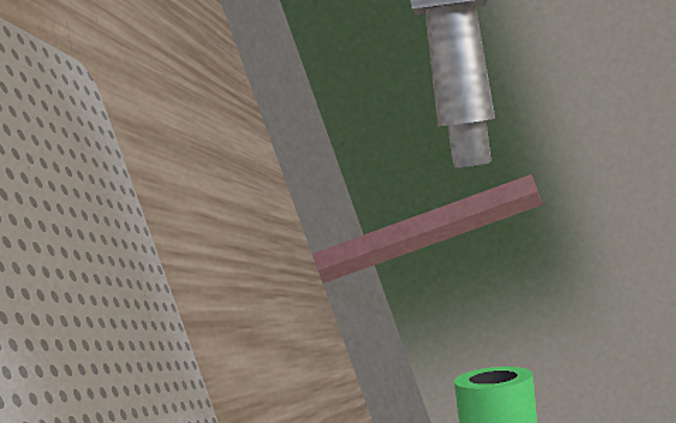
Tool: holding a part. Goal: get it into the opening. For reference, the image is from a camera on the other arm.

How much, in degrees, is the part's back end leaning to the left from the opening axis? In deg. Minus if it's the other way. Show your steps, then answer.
Leading end at (472, 164)
10 mm back along its center line: (460, 78)
If it were straight, that would be at (463, 78)
The difference has a component of 3.2 px to the left
At about 8.47 px/mm, that's 3.2 / 8.47 = 0.4 mm
Its back end leans asin(0.4 / 10) = 2° that way, so its leading end points to the right
So: 2
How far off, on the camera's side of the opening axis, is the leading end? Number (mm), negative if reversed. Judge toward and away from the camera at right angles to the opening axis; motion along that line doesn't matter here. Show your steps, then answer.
Leading end at (472, 164), opening at (493, 377)
Gap along the axis ≈ 21.2 mm
Pushed straight in, it lands at (490, 335)
Its miss has a component of 41.6 px further from the camera
Scale that way ≈ 2.05 px/mm
Offset = 41.6 / 2.05 = 20.3 mm
So: -20.3
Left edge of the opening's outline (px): (469, 379)
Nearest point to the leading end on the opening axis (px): (472, 177)
